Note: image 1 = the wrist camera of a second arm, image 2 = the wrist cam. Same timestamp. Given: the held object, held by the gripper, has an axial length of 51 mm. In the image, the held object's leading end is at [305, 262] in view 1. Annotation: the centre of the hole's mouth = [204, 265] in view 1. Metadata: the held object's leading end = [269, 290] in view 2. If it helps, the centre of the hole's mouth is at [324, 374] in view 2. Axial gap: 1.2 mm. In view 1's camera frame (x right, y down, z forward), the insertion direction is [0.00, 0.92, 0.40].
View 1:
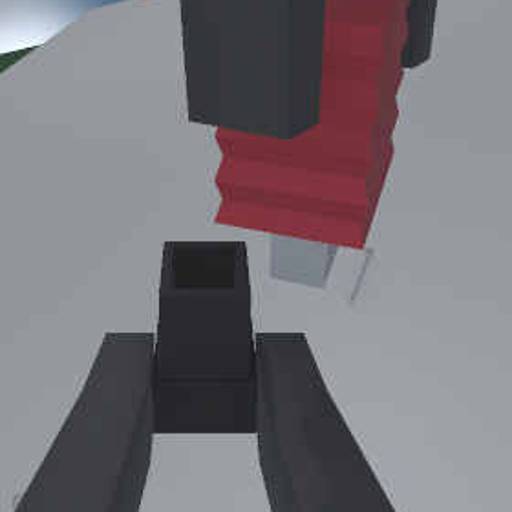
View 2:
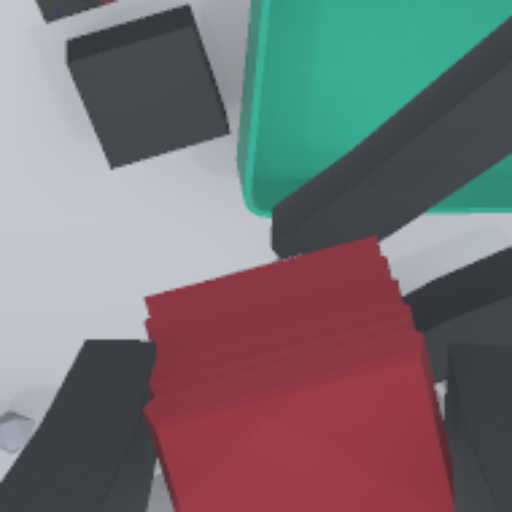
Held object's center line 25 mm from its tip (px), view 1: [314, 139]
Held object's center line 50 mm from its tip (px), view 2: [309, 470]
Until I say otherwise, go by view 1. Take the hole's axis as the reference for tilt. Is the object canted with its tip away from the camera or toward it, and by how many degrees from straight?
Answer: Tip away from the camera, 6°
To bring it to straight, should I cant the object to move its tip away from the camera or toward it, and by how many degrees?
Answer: Tip toward the camera, 6°
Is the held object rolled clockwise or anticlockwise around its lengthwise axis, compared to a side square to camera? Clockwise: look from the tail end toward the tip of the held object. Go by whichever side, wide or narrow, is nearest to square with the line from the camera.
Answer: Clockwise
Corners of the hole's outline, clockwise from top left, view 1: [174, 245], [235, 245], [238, 288], [171, 288]
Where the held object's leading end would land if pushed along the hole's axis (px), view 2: [269, 287]
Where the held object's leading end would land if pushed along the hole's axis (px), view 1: [304, 268]
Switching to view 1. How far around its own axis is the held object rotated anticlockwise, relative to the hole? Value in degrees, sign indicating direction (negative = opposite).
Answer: -19
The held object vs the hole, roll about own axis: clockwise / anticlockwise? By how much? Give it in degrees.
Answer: Clockwise, 19°
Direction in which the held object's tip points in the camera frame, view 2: [-0.12, -0.27, 0.96]
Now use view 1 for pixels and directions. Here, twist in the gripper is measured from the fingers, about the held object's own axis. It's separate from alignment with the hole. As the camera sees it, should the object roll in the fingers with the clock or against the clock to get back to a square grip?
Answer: with the clock
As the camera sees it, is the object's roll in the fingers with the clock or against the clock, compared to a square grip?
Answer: against the clock
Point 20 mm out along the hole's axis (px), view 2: [331, 448]
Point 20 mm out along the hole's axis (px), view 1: [204, 164]
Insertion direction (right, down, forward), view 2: [-0.03, -0.33, 0.94]
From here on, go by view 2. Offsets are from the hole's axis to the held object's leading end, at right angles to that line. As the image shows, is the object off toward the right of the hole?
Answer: No
